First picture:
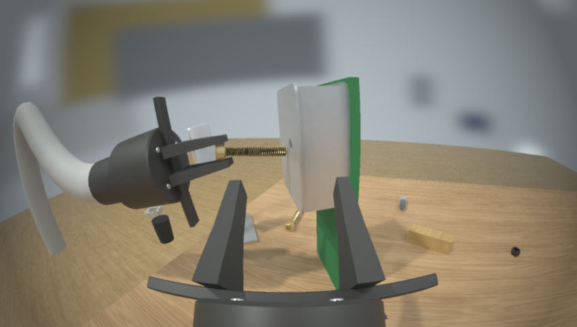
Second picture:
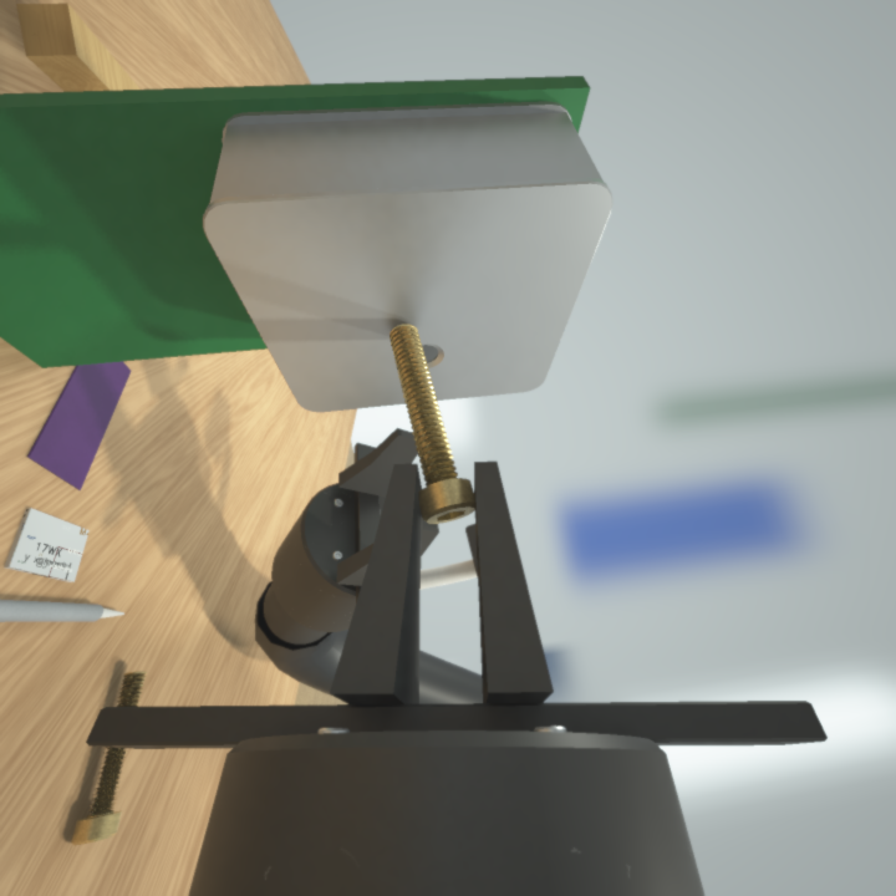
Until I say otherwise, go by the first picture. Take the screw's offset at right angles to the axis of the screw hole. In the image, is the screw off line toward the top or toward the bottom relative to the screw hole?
Toward the bottom
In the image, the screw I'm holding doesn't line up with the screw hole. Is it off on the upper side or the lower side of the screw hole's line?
lower
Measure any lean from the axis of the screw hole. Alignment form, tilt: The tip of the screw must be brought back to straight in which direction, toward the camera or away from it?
The tip must be brought back 5° toward the camera.
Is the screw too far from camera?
Yes
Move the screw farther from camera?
No
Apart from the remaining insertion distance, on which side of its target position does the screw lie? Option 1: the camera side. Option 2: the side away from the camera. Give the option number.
2
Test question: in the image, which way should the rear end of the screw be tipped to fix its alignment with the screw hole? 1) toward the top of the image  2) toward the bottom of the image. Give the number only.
2
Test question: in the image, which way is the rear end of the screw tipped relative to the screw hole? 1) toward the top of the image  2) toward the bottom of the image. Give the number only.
1
